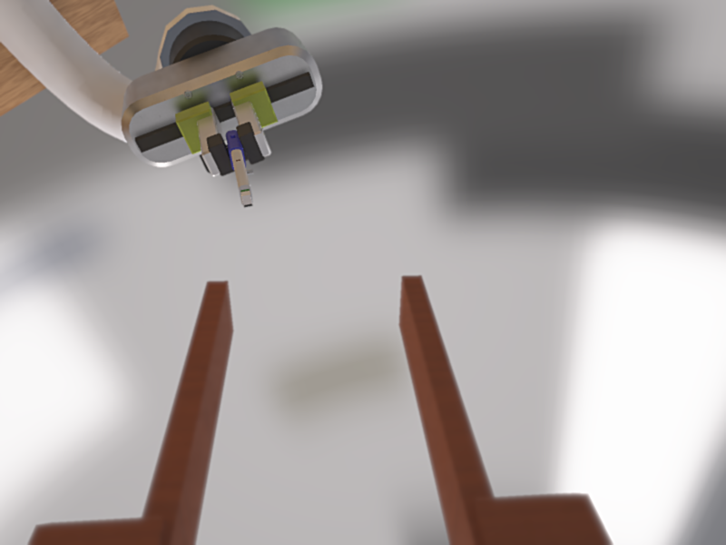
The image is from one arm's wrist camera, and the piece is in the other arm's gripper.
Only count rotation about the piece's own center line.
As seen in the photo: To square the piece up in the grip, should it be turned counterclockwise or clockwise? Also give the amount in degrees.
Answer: 12° counterclockwise
